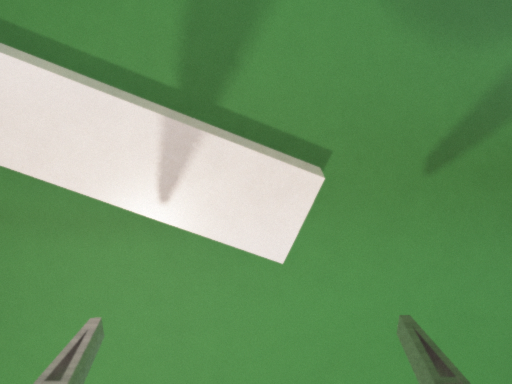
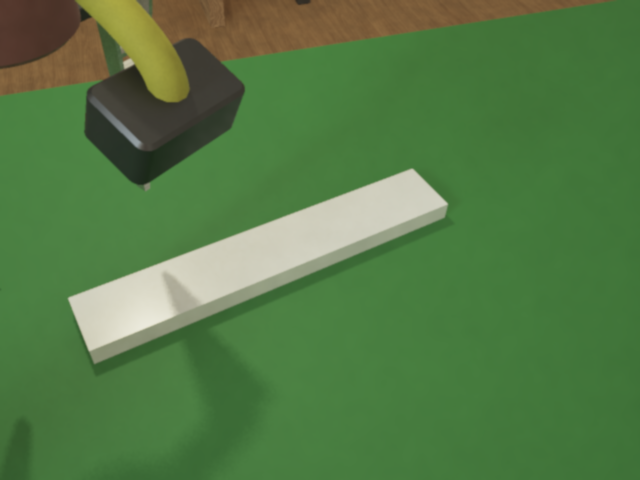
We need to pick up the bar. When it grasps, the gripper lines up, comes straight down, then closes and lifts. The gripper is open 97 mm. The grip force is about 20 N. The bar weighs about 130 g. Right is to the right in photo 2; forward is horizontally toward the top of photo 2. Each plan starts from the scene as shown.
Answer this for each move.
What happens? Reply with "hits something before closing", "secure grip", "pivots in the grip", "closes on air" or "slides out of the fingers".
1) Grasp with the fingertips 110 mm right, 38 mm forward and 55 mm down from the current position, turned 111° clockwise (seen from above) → secure grip
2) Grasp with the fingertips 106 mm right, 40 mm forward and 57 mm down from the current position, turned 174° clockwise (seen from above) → hits something before closing
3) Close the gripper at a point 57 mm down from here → slides out of the fingers
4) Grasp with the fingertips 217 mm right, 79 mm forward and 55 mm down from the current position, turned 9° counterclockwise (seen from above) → slides out of the fingers
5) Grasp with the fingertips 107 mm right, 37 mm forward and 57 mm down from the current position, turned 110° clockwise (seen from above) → secure grip
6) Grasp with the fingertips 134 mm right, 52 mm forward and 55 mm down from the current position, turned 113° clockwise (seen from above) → secure grip
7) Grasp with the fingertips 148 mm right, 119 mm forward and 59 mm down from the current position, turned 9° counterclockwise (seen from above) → hits something before closing
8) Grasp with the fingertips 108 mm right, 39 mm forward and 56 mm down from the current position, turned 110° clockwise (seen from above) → secure grip
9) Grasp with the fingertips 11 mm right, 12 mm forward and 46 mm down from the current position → closes on air
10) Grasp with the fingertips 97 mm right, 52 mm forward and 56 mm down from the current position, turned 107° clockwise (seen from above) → secure grip
